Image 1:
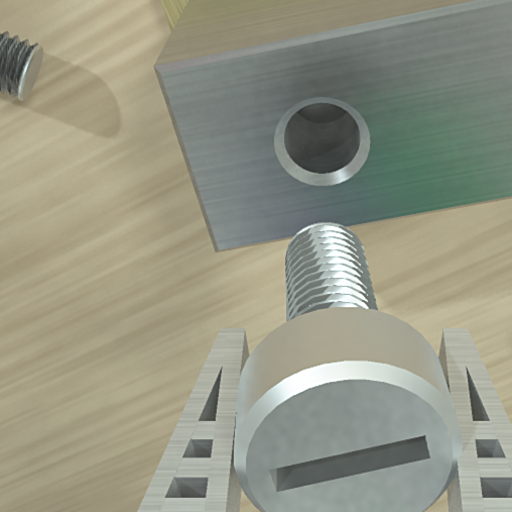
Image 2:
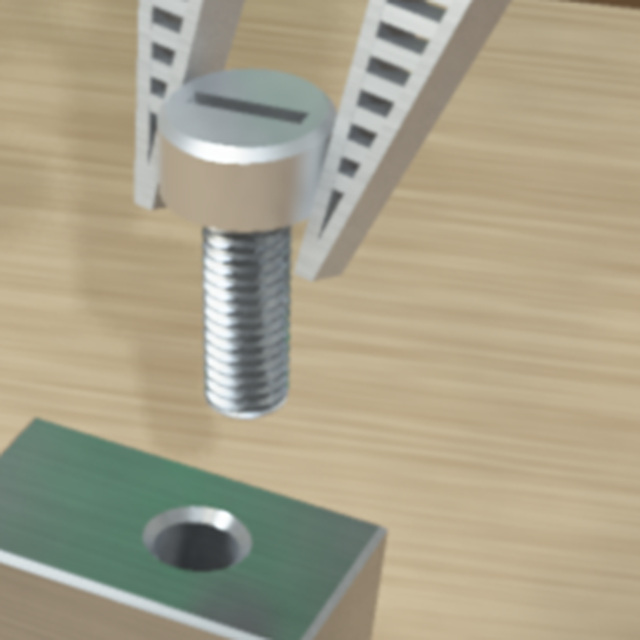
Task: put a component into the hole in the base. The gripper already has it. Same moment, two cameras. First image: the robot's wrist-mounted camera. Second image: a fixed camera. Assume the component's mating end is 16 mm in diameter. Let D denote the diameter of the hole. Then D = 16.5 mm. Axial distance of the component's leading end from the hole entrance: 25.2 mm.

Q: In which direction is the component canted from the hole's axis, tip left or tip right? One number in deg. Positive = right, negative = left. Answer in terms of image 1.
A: -3
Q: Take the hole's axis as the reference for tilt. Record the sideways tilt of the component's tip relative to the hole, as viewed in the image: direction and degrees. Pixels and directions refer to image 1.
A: Left, 3°
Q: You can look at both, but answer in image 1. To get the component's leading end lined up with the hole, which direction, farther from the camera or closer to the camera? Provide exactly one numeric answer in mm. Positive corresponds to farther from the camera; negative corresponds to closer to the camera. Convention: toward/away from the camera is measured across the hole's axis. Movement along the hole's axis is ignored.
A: -13
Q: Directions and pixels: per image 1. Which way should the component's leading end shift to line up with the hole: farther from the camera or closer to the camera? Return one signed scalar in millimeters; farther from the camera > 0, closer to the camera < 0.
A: -13
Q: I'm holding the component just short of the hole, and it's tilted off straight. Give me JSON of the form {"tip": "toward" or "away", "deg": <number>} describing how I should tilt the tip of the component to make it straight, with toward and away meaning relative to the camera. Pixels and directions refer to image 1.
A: {"tip": "toward", "deg": 4}
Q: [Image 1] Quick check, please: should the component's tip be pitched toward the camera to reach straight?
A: Yes
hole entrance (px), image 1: (322, 142)
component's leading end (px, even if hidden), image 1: (324, 256)
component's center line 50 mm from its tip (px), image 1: (345, 423)
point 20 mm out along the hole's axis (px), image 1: (322, 185)
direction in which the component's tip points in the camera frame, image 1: [-0.08, -0.46, 0.88]
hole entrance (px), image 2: (197, 538)
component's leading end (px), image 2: (246, 396)
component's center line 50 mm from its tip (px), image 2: (247, 151)
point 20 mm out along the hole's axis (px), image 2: (205, 450)
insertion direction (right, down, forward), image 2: [-0.05, 0.73, 0.68]
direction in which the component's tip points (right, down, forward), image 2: [0.04, 0.71, 0.70]
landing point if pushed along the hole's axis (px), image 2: (235, 507)
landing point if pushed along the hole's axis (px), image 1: (324, 196)
